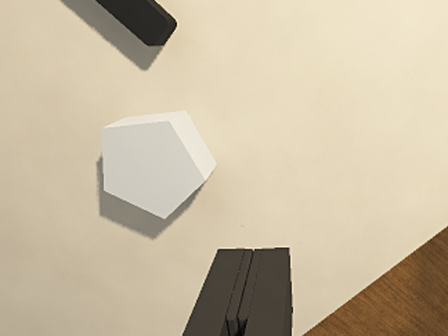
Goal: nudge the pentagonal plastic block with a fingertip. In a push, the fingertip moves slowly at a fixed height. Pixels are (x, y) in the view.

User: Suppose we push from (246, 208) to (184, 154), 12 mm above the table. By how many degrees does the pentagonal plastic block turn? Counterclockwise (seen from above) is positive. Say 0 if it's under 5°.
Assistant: 30
